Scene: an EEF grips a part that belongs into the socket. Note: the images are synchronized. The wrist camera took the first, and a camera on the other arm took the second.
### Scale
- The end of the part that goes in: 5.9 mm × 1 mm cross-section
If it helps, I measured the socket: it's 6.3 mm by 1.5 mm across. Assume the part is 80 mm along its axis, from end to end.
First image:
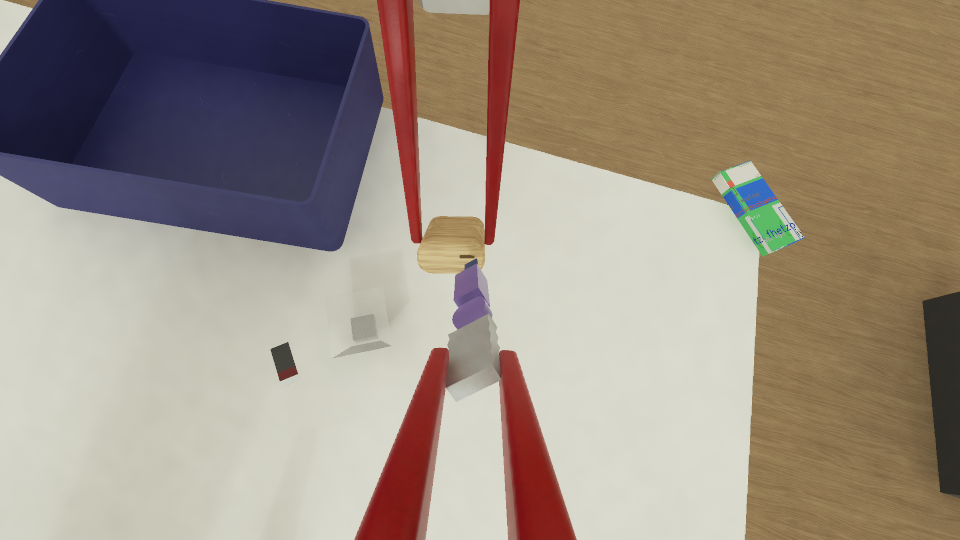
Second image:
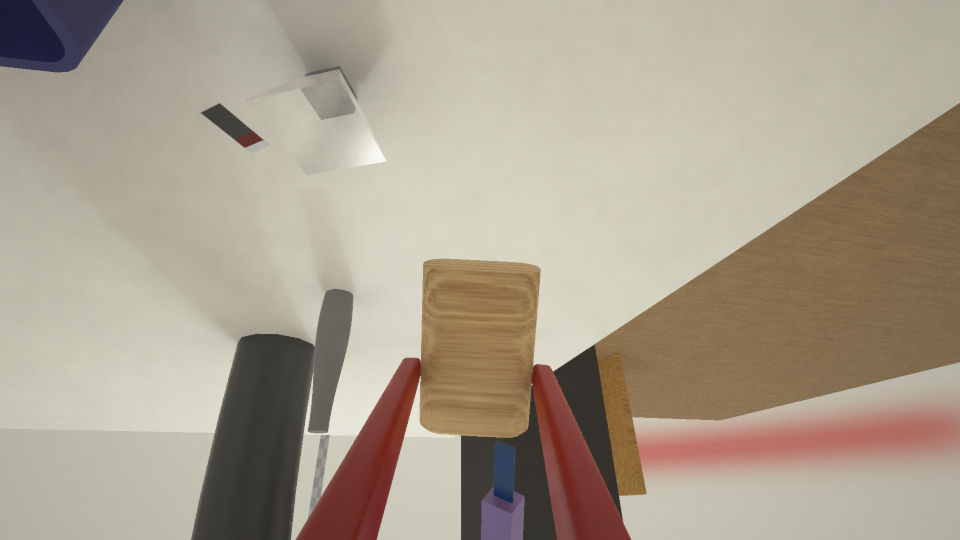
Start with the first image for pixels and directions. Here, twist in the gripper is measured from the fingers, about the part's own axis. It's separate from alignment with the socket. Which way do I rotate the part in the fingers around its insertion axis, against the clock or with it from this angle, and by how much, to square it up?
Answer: With the clock, 32°

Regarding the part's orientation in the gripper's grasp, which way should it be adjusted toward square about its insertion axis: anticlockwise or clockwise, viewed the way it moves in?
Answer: Clockwise

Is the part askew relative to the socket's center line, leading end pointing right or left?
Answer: left

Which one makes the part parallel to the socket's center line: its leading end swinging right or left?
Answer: right

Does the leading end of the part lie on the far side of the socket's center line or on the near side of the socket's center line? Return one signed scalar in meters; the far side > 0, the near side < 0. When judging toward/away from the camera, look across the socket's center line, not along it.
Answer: 0.0002

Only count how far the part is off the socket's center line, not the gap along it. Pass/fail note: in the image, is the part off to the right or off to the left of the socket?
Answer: Off to the right

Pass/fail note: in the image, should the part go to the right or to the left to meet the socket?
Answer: To the left

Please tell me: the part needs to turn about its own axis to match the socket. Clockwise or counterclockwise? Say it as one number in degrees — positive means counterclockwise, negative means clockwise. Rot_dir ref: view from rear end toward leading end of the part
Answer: -30

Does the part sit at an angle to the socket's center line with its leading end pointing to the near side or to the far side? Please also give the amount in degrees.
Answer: far side, 1 degree
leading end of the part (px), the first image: (470,262)
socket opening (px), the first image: (467,256)
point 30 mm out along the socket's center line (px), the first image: (464,285)
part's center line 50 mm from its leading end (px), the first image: (472,320)
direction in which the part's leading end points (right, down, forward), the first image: [-0.03, -0.36, 0.93]
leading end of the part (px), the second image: (505,444)
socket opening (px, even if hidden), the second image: (499,426)
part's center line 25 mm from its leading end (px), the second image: (502,526)
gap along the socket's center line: 0.0055 m
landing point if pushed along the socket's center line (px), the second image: (506,425)
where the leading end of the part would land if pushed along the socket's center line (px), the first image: (471,257)

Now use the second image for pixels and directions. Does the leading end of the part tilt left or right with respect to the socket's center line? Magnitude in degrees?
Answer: left, 2 degrees

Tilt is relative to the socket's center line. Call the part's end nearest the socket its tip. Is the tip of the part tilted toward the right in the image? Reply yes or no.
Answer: no
